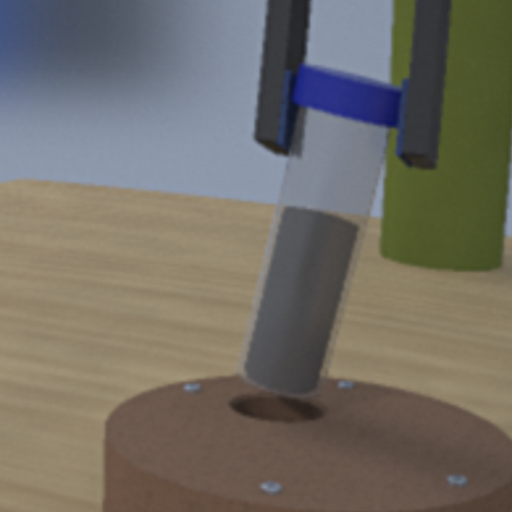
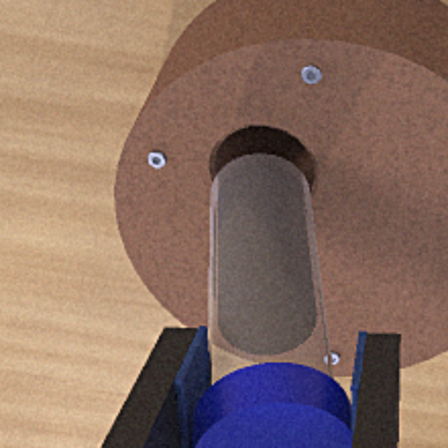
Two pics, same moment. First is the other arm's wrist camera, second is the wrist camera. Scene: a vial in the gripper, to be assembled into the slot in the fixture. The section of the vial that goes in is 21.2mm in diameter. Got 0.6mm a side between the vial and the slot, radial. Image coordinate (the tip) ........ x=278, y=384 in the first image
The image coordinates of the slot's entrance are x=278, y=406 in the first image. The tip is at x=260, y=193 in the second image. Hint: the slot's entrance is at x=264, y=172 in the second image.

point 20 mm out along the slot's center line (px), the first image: x=283, y=326
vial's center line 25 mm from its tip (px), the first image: x=304, y=286
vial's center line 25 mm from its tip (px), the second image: x=264, y=263
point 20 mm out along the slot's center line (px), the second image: x=249, y=226
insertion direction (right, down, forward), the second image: [0.03, -0.62, 0.78]
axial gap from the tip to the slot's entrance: 6.1 mm
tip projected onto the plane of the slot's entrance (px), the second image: x=264, y=178
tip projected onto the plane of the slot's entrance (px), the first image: x=277, y=408
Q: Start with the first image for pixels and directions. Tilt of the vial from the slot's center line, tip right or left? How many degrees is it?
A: 10° left
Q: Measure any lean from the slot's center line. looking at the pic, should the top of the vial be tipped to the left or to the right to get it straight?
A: left
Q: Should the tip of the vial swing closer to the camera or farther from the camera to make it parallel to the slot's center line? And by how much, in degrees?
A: 1° closer
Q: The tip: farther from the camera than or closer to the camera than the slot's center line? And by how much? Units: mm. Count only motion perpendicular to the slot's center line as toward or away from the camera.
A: 1.5 mm closer
